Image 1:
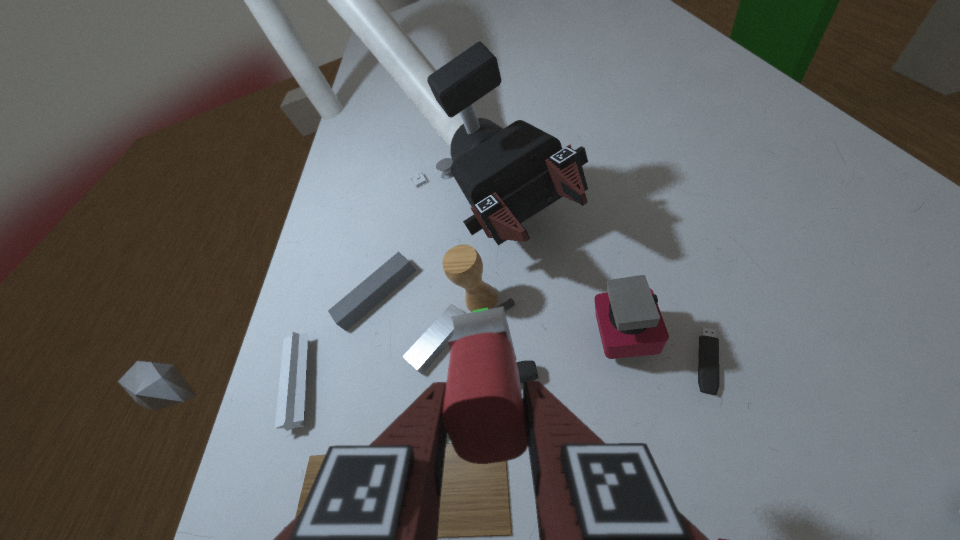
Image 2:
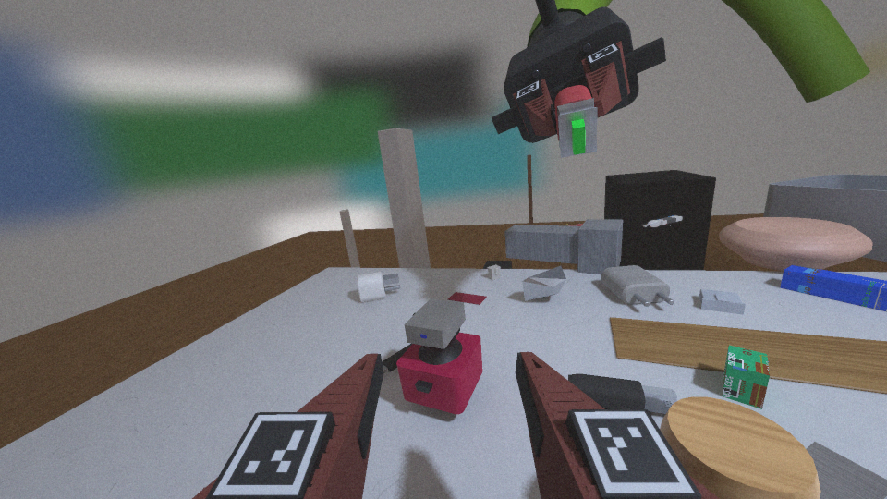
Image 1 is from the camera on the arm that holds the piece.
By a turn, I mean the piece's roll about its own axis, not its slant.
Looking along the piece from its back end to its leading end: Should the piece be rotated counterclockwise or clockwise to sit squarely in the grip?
Clockwise

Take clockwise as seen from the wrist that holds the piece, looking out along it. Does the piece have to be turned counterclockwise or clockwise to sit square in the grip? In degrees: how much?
12.4° clockwise

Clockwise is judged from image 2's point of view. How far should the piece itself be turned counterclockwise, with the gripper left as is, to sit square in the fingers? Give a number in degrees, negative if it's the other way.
12.4
